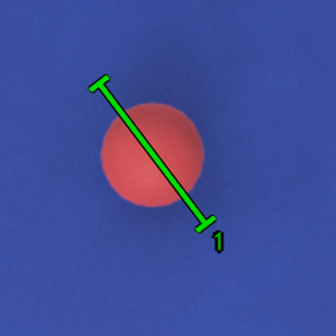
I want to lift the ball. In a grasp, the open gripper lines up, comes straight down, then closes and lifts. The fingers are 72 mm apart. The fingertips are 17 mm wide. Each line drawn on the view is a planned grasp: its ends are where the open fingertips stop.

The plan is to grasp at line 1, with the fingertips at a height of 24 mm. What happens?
It's held firmly, and lifts cleanly.
